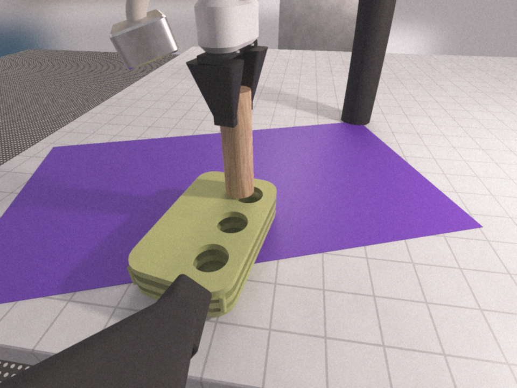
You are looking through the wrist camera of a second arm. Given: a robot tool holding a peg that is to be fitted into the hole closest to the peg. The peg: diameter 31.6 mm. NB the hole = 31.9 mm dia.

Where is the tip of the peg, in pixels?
(240, 190)
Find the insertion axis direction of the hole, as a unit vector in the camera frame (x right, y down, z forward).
[0.00, 0.80, 0.60]
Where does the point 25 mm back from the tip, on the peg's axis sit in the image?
(238, 171)
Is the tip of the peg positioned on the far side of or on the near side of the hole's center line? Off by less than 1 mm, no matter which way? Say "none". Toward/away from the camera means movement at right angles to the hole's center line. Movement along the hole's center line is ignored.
Far side
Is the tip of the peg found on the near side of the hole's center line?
No
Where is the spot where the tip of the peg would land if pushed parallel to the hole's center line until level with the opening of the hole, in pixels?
(240, 191)
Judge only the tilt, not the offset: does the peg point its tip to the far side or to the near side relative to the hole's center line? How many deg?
Near side, 4°
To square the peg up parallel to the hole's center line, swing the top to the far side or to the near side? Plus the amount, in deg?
Near side, 4°
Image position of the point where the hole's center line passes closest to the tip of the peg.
(248, 193)
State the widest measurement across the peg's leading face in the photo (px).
28 px
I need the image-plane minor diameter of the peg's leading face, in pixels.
15 px
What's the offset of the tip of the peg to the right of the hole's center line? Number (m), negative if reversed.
-0.0095
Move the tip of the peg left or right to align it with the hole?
Right
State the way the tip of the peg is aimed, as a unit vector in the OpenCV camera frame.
[0.02, 0.84, 0.55]
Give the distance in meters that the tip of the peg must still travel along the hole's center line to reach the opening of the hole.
0.0013 m
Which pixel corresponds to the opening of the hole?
(248, 194)
